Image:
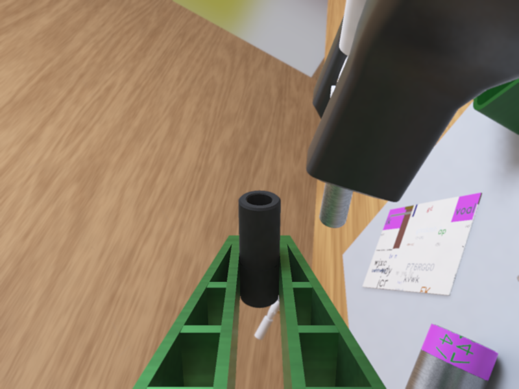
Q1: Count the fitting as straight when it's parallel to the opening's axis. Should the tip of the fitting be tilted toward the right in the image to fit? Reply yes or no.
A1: yes
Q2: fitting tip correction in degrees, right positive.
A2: 4
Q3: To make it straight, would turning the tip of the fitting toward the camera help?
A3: Yes
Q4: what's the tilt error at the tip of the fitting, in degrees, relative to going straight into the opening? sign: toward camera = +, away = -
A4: -14°
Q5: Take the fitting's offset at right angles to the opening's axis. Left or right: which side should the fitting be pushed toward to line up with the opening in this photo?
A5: left
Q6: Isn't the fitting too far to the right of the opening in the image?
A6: Yes
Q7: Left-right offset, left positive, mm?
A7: -13.8 mm
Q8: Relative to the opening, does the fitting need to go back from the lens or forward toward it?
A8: Back from the lens, 8.3 mm.
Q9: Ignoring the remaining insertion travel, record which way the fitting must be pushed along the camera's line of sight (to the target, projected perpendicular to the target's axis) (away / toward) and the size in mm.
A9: Away, 8.3 mm
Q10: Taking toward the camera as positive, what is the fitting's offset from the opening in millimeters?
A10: 8.3 mm
